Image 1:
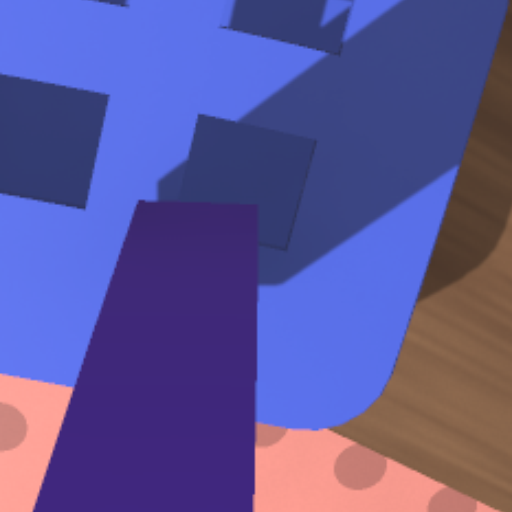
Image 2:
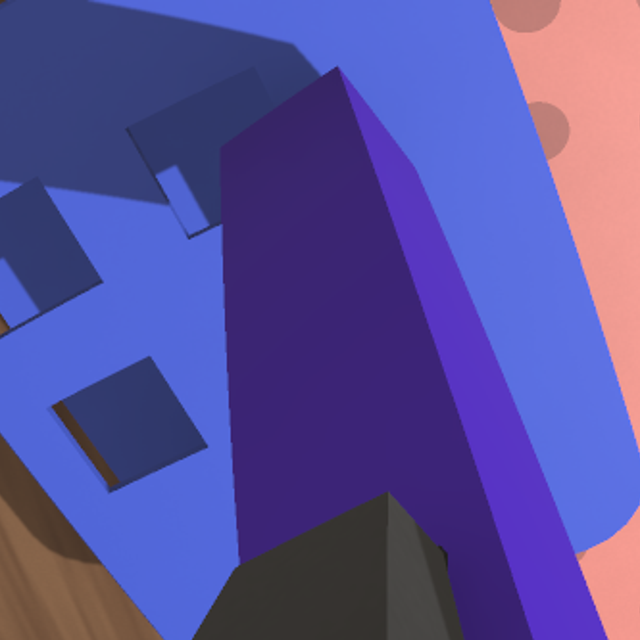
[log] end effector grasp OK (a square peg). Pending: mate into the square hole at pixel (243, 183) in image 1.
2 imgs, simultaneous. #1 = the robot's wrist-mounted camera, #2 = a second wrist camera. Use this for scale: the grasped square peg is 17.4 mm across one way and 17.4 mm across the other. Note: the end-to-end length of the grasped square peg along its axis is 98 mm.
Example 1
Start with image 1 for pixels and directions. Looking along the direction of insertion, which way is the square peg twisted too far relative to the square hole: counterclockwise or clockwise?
counterclockwise
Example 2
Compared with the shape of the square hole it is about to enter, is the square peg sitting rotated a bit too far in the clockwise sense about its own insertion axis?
No
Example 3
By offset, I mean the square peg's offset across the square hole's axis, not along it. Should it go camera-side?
Yes.
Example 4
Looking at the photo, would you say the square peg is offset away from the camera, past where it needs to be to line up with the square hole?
Yes
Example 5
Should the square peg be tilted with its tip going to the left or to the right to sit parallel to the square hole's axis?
left
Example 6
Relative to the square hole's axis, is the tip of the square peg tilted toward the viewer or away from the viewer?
away
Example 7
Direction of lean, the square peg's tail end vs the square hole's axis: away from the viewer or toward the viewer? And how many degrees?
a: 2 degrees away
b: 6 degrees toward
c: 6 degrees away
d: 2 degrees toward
d
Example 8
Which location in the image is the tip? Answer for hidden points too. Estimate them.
(196, 258)
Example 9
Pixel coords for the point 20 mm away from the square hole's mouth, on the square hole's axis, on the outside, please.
(256, 226)
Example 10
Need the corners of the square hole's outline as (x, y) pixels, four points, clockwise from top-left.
(198, 113), (317, 140), (286, 251), (171, 227)
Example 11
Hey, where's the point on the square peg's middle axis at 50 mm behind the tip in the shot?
(173, 412)
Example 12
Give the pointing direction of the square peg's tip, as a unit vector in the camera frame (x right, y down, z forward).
[0.10, -0.47, 0.88]
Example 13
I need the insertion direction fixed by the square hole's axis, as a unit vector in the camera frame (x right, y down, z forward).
[0.00, -0.48, 0.88]
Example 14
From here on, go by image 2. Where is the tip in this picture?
(319, 156)
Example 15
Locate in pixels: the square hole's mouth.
(219, 155)
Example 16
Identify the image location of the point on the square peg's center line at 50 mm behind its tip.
(371, 374)
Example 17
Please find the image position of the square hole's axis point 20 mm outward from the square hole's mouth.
(211, 206)
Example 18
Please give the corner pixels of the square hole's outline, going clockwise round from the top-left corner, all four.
(125, 128), (254, 66), (311, 183), (188, 240)
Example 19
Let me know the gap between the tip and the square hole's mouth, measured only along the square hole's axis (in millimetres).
4.1 mm
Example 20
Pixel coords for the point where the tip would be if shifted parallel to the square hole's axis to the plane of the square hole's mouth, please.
(317, 147)
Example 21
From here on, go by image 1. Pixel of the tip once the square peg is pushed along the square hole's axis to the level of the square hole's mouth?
(195, 249)
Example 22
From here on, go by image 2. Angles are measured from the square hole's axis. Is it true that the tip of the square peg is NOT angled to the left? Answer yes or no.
no
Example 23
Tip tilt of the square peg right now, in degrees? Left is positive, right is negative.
+3°
